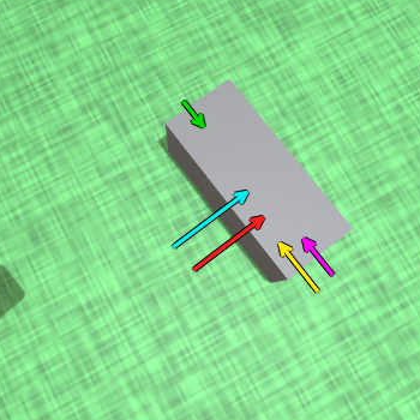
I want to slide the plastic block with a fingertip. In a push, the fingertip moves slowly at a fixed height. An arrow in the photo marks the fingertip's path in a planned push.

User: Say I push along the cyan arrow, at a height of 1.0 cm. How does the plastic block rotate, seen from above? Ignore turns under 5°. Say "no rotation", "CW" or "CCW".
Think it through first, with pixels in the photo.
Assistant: The push goes from (174, 246) to (246, 192).
In the photo, it goes mostly right.
The center of mass is at (250, 185). Projected to the push's height, it's at (247, 192).
The push's line passes through the center of mass.
Pushing right, through the center of mass, slides it with almost no turn.
Answer: no rotation
